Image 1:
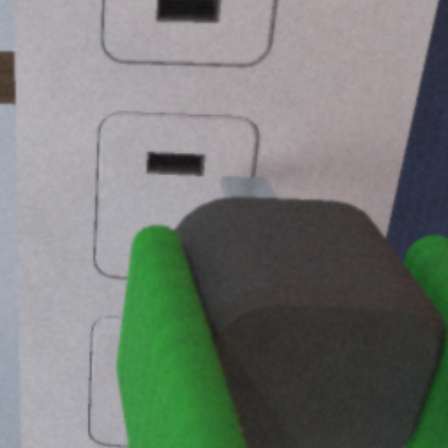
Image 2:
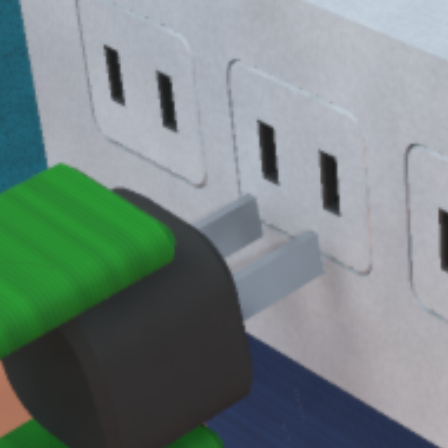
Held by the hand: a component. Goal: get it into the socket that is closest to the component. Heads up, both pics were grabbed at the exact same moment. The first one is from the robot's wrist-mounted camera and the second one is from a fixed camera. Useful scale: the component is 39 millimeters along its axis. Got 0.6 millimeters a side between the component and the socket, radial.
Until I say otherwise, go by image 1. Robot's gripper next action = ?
Swing the component's tail end 8° left, pivoting on its leading end. Roll it 3° counterclockwise, as seen from its tail end. Shift the component 9 mm left and 3 mm to the near side. Then guide it straight in.
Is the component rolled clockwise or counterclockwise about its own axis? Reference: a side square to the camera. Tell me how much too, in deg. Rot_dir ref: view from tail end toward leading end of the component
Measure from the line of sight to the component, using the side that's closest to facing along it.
30° clockwise
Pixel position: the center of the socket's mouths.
[172, 202]
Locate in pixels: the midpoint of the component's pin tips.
[234, 219]
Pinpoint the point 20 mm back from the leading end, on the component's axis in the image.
[269, 296]
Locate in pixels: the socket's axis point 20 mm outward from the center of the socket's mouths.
[174, 275]
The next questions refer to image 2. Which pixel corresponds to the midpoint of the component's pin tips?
[287, 231]
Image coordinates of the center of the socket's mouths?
[298, 168]
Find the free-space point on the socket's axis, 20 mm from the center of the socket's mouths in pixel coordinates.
[170, 217]
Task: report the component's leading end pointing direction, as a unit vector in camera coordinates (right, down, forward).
[0.71, -0.53, 0.47]
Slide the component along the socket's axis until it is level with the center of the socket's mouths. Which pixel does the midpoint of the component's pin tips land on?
[297, 227]
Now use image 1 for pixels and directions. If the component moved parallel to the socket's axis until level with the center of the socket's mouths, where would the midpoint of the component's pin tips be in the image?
[234, 213]
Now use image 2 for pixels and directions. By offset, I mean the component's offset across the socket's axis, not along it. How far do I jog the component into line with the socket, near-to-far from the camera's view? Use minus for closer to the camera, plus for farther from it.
-6 mm
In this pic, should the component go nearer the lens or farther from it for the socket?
Nearer
